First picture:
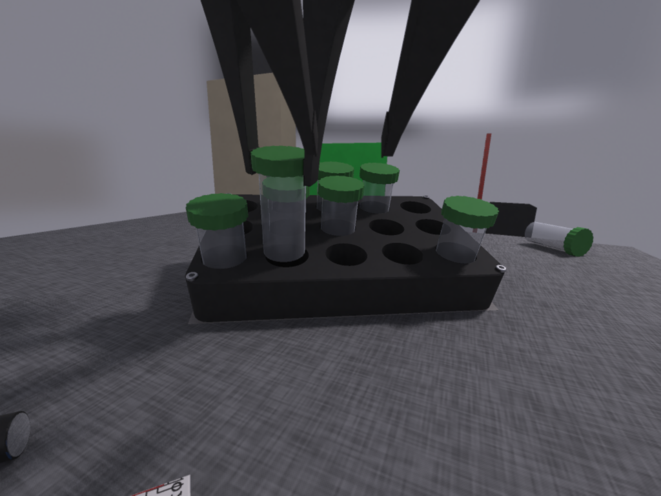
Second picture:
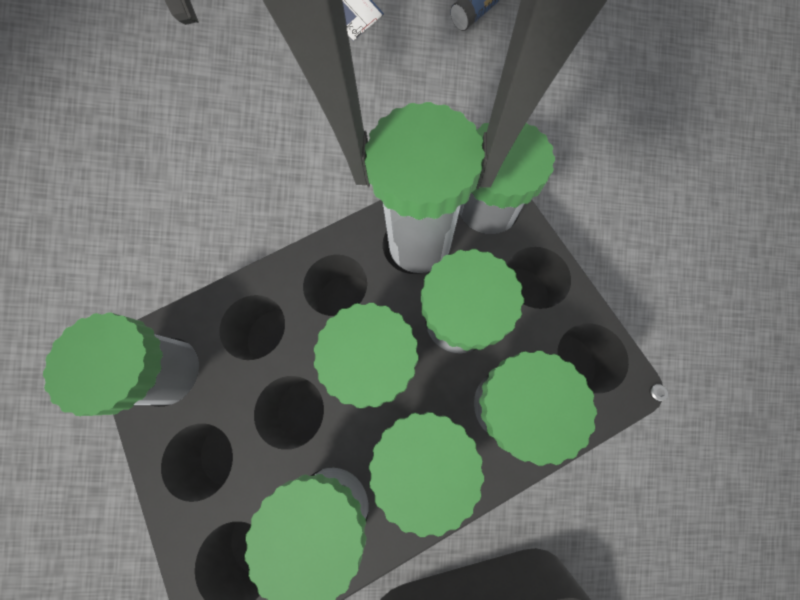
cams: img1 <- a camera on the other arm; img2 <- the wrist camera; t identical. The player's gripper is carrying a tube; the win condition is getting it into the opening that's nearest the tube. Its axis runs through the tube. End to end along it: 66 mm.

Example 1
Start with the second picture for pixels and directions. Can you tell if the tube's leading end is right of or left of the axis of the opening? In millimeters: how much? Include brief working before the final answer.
Leading end at (419, 245), opening at (414, 244)
Gap along the axis ≈ 1.2 mm
Pushed straight in, it lands at (419, 246)
Its miss has a component of 5.7 px right
Scale that way ≈ 2.16 px/mm
Offset = 5.7 / 2.16 = 2.6 mm
Answer: right, 2.6 mm
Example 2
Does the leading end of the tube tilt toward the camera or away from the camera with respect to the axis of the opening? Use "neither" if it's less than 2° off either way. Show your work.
Leading end at (419, 245)
50 mm back along its center line: (422, 183)
If it were straight, that would be at (422, 183)
The difference has a component of 0.0 px away from the camera
At about 2.67 px/mm, that's 0.0 / 2.67 = 0.0 mm
Its rear end leans asin(0.0 / 50) = 0° that way
Answer: neither
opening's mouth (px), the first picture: (287, 254)
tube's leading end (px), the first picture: (284, 251)
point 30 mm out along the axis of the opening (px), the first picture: (286, 214)
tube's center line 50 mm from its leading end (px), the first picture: (282, 180)
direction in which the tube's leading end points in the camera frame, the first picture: [-0.06, 0.86, 0.52]
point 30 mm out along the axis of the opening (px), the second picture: (414, 212)
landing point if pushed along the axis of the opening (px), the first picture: (284, 253)
